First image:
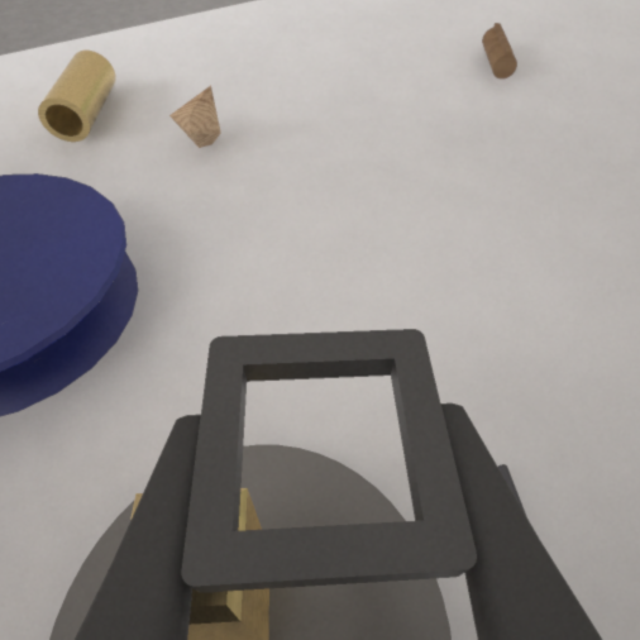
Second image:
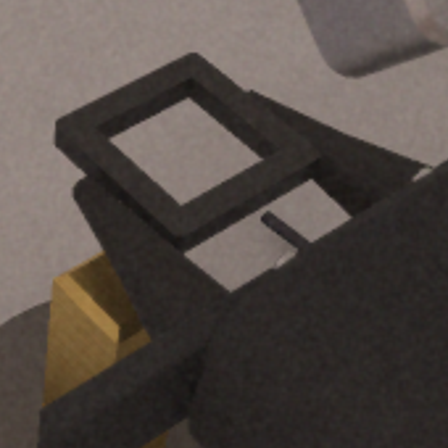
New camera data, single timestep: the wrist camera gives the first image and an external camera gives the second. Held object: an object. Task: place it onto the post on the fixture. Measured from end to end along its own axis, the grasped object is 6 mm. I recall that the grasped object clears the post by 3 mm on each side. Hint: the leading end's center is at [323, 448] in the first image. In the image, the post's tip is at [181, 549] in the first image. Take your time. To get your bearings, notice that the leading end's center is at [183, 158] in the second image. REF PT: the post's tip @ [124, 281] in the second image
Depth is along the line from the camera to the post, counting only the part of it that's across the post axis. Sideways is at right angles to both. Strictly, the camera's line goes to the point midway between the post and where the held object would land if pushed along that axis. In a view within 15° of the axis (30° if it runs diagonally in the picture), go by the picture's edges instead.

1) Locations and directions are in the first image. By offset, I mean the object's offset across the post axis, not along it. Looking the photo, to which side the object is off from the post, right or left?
Right
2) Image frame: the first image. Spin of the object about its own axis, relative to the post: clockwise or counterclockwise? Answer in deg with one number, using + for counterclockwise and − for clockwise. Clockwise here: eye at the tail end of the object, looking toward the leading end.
0
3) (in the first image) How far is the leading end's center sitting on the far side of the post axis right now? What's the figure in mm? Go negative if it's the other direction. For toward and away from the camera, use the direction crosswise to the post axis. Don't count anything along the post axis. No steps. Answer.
2
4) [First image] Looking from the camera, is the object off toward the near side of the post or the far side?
Far side
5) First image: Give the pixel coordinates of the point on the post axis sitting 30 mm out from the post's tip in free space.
[121, 490]
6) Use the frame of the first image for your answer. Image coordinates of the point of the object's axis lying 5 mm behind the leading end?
[323, 435]
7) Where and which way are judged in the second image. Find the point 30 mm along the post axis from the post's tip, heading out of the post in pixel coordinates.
[139, 172]
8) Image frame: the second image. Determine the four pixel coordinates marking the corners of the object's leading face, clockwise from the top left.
[49, 142], [191, 70], [318, 175], [174, 259]
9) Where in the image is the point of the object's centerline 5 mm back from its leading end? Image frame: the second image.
[186, 140]
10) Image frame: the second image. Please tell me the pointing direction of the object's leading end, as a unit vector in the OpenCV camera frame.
[-0.04, 0.68, 0.73]
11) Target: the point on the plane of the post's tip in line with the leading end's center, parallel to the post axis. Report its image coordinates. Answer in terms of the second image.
[177, 196]
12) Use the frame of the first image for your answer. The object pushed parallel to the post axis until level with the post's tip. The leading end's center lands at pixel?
[322, 472]
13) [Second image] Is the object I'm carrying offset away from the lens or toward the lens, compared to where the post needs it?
It's offset away from the lens.
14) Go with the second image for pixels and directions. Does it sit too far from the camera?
Yes.
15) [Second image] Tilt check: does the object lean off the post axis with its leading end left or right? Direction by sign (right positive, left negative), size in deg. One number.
0
